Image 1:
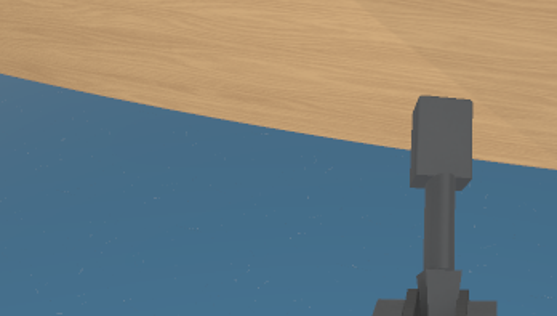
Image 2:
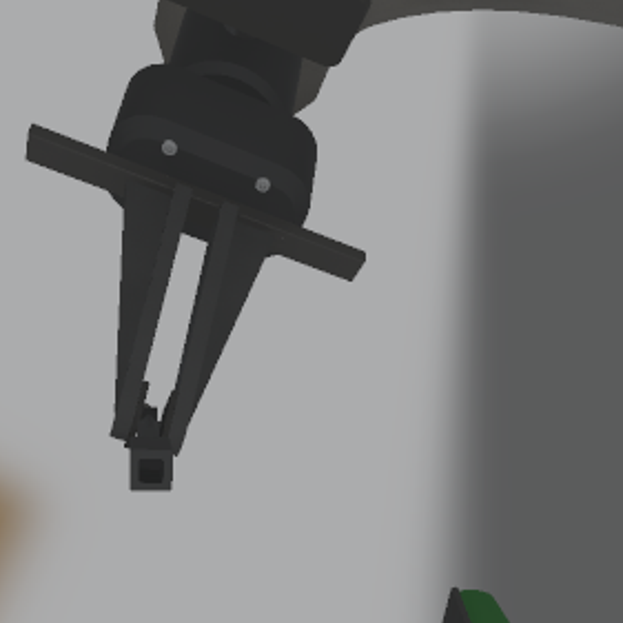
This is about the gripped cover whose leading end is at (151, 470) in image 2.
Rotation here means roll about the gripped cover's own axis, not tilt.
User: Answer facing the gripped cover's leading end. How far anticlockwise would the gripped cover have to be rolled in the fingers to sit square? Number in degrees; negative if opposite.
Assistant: -16
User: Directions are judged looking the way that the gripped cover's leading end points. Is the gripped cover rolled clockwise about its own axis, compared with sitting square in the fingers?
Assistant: Yes
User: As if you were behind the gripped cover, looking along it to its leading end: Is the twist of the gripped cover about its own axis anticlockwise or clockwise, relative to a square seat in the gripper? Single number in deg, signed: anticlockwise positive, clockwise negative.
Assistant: -16
